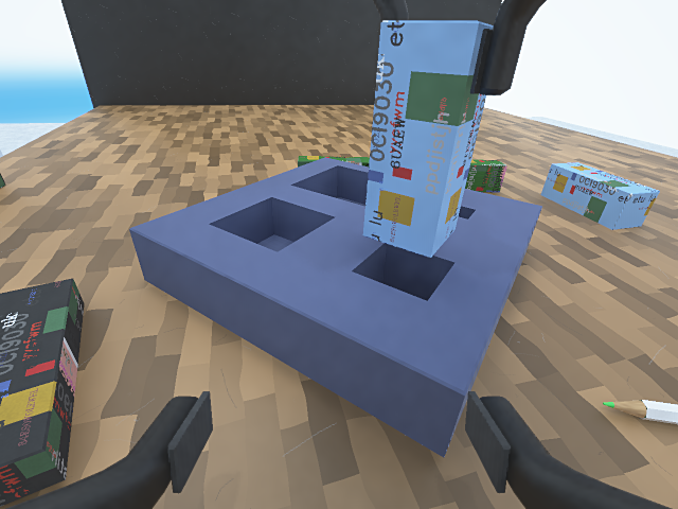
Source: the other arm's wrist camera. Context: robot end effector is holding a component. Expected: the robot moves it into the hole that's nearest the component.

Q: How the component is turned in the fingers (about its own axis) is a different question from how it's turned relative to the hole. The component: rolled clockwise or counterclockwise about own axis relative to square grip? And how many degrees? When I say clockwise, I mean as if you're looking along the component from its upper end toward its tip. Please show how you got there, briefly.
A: Across its tip, its midline runs from x=380, y=224 to x=442, y=243
Square in the fingers, that would run from x=386, y=221 to x=436, y=247
So it's rolled about 19° counterclockwise
Final answer: 19° counterclockwise
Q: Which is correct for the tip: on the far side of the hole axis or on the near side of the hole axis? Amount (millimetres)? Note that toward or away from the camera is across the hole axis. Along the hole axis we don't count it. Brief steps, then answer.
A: Tip at x=410, y=233, hole at x=404, y=266
Gap along the axis ≈ 14.6 mm
Pushed straight in, it lands at x=405, y=261
Its miss has a component of 4.9 px to the far side
Scale that way ≈ 1.16 px/mm
Offset = 4.9 / 1.16 = 4.2 mm
Final answer: 4.2 mm to the far side
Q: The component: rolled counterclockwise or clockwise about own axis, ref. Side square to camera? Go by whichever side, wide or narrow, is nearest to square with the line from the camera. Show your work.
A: Across its tip, its midline runs from x=380, y=224 to x=442, y=243
Square to the camera, that would run from x=377, y=228 to x=444, y=238
So it's rolled about 19° clockwise
Final answer: clockwise
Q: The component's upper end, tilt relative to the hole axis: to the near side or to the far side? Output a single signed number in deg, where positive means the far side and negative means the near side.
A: 0
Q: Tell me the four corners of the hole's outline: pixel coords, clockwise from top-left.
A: x=351, y=271, x=387, y=240, x=455, y=262, x=427, y=301
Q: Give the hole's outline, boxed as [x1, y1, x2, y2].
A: [351, 240, 455, 301]
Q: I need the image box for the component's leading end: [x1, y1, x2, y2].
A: [364, 214, 453, 257]
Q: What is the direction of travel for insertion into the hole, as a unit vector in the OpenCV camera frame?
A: [-0.04, 0.86, 0.51]
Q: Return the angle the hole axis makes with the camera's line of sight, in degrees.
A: 58
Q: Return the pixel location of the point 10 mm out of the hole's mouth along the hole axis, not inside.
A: x=407, y=247
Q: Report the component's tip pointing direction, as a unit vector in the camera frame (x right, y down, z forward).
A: [-0.04, 0.86, 0.51]
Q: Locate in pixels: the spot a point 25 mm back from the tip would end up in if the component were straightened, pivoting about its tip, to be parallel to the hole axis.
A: x=418, y=177
